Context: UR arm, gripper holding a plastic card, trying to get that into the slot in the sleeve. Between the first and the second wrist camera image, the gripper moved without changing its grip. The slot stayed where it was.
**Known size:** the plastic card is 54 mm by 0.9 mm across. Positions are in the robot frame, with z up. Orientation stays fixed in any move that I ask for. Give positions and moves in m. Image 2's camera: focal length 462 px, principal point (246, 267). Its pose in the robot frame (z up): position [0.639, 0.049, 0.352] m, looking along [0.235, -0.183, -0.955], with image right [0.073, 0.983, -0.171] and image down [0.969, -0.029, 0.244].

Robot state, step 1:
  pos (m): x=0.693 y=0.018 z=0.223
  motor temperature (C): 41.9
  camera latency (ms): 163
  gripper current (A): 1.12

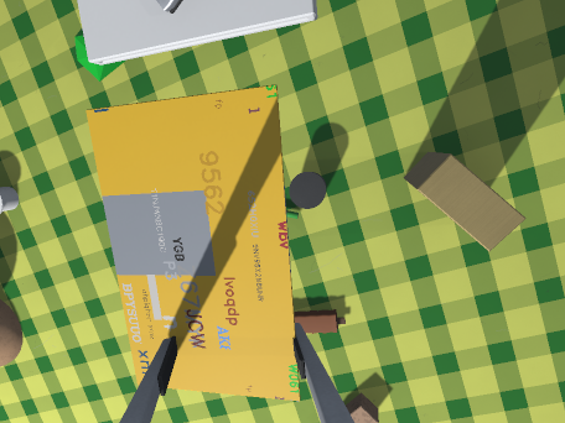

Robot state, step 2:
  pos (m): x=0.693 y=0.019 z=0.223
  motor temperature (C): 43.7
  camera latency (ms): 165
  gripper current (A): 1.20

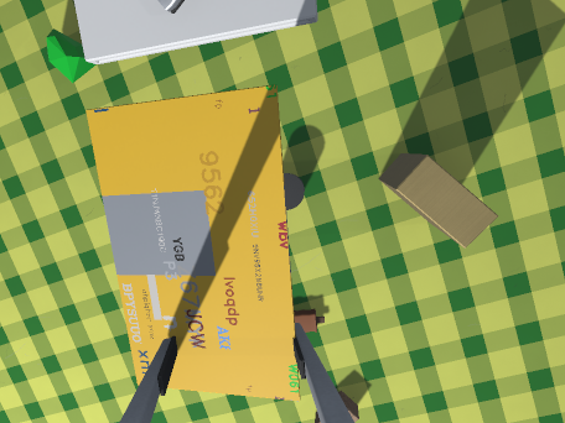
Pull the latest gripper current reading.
1.20 A
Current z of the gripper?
0.223
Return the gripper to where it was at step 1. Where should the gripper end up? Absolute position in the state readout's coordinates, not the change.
x=0.693 y=0.018 z=0.223
